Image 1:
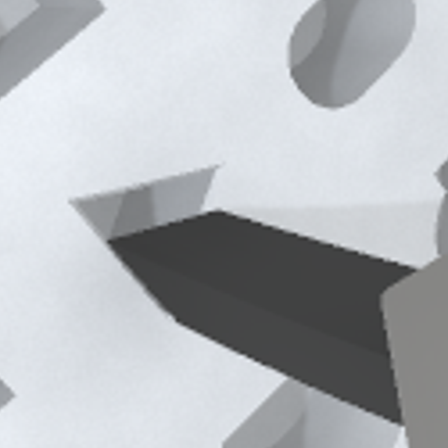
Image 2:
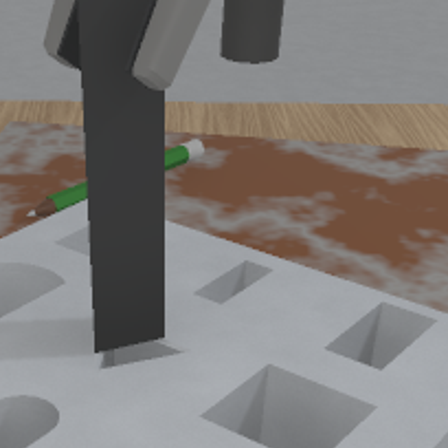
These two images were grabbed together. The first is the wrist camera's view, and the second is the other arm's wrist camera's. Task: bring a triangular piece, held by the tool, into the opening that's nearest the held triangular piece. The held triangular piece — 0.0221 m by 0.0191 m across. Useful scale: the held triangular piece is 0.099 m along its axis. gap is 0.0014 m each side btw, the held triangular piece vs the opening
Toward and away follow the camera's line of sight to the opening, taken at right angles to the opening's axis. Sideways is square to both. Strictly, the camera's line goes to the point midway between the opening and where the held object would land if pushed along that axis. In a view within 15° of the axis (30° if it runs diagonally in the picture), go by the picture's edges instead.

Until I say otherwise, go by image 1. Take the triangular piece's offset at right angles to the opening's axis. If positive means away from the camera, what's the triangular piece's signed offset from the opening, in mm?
+4 mm

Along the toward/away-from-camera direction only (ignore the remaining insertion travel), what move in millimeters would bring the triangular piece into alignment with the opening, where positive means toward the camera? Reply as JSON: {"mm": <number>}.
{"mm": 4}

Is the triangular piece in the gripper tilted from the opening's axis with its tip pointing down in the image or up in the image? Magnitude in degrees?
0°

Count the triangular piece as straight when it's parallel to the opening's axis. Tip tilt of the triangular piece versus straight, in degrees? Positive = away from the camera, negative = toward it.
-2°

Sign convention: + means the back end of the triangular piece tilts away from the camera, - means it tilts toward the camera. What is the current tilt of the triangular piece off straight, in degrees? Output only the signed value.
+2
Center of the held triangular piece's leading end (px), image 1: [168, 258]
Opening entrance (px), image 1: [156, 229]
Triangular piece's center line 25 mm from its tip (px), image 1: [245, 290]
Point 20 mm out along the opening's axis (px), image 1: [212, 250]
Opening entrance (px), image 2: [132, 345]
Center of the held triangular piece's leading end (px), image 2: [122, 335]
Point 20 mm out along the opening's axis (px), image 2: [133, 283]
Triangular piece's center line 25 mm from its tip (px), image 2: [119, 257]
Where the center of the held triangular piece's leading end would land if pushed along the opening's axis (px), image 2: [122, 337]
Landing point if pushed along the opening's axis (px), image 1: [166, 258]

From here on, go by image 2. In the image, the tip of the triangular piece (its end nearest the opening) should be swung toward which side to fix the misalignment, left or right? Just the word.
left

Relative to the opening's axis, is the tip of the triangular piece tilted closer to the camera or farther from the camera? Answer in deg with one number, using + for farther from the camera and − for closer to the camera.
-1
